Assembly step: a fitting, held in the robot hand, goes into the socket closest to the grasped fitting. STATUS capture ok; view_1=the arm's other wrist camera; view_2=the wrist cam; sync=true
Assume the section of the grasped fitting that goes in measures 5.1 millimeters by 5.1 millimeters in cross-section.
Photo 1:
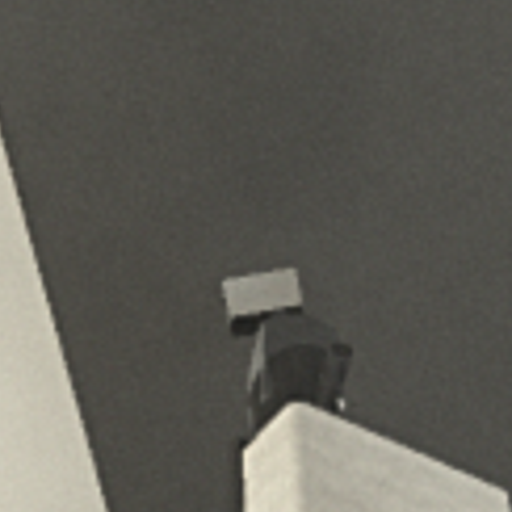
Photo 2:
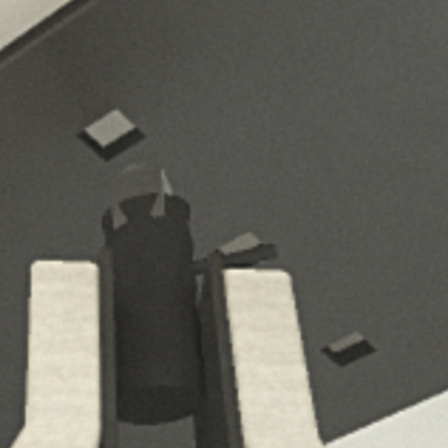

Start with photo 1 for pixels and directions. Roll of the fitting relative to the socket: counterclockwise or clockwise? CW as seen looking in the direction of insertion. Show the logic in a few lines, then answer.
Across its tip, its midline runs from [275, 321] to [305, 325]
Matched to the socket, that would run from [275, 325] to [305, 321]
So it's rolled about 19° clockwise
So: clockwise

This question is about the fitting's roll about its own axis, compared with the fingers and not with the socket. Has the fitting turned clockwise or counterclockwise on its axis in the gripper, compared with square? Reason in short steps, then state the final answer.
Across its tip, its midline runs from [275, 321] to [305, 325]
Square in the fingers, that would run from [277, 317] to [303, 329]
So it's rolled about 22° counterclockwise
So: counterclockwise

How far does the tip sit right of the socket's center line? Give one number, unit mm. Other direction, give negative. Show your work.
Tip at [290, 323], socket at [263, 303]
Gap along the axis ≈ 5.2 mm
Pushed straight in, it lands at [281, 277]
Its miss has a component of 22.2 px right
Scale that way ≈ 14.11 px/mm
Offset = 22.2 / 14.11 = 1.6 mm
So: +1.6

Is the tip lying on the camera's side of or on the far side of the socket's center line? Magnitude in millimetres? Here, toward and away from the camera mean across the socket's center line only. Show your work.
Photo 1: tip at [290, 323], socket at [263, 303]
Photo 2: tip at [142, 169], socket at [111, 136]
Let g be the gap along the axis, d the offset away from photo 1's camera, and s the offset to the right in photo 1
s ≈ 1.6 mm
In photo 1 it looks 1.6 mm out along the axis: 0.62 g + 0.78 d - 0.01 s = 1.6
In photo 2 it looks 2.6 mm across the axis (right is positive): -0.87 d + 0.49 s = 2.6
Solving: g = 5.2 mm, d = -2.1 mm
So: camera's side, 2.1 mm
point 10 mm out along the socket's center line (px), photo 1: [279, 394]
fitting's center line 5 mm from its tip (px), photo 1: [293, 374]
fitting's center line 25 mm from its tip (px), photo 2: [154, 367]
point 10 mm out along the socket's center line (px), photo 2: [123, 204]
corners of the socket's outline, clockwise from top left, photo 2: [75, 135], [116, 109], [146, 137], [106, 162]
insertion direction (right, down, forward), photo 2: [-0.04, -0.68, 0.73]
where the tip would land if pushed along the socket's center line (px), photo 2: [135, 134]
